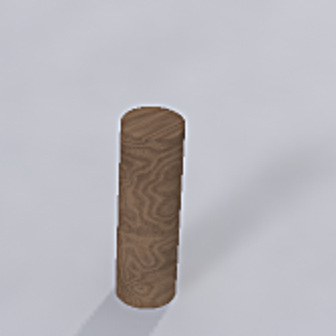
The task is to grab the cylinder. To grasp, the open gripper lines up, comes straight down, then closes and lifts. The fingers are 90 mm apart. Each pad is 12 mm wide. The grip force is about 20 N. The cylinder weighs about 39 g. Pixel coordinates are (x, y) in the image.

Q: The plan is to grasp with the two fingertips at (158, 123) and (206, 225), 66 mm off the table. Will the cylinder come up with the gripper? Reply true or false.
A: false
